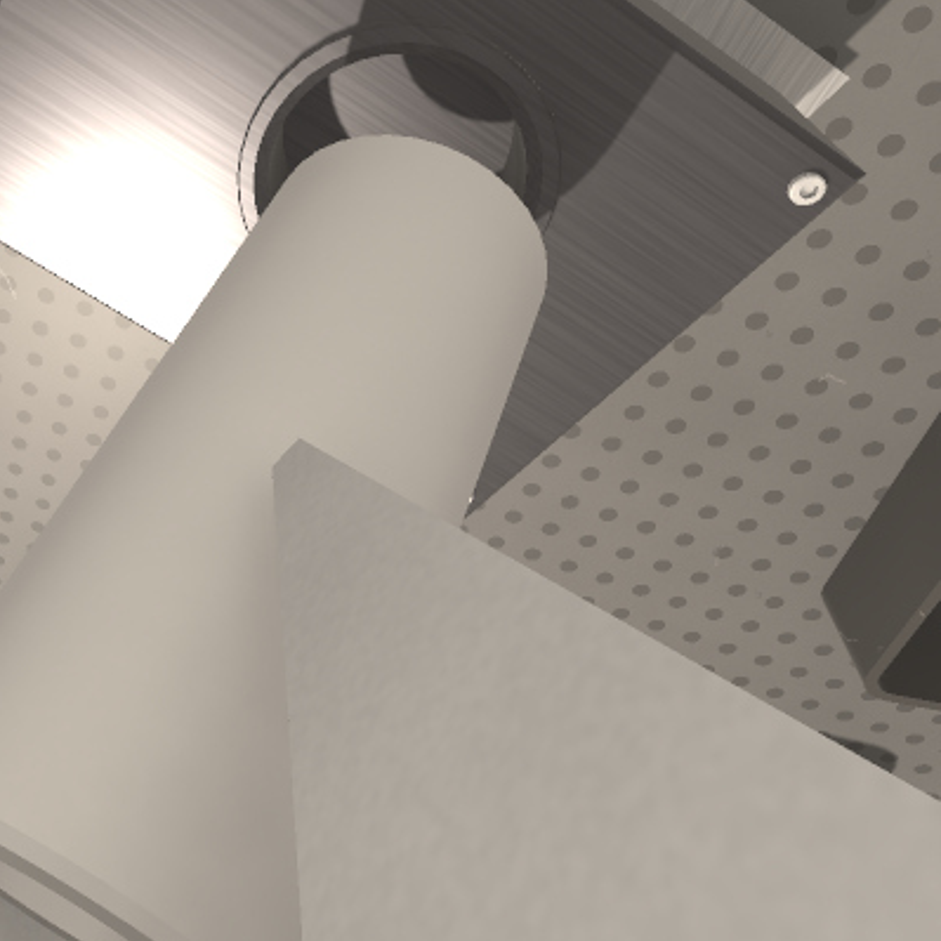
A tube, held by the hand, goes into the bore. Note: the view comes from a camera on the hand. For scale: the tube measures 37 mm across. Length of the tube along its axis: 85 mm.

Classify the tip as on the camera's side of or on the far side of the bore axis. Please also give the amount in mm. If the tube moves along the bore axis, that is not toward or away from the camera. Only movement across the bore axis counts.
Far side, 1.2 mm
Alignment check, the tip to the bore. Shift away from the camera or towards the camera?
Towards
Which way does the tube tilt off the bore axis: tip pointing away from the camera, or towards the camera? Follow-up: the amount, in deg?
Towards, 12 deg
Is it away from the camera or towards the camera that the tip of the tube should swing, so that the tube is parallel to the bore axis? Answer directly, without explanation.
Away
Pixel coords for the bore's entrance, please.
(392, 188)
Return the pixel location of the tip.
(400, 259)
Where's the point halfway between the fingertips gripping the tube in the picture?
(170, 680)
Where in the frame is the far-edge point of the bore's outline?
(390, 300)
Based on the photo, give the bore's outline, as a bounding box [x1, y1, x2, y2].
[266, 58, 527, 300]
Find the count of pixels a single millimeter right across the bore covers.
6.8
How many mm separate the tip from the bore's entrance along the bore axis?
21.4 mm
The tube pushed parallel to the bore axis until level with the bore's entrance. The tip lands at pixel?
(402, 195)
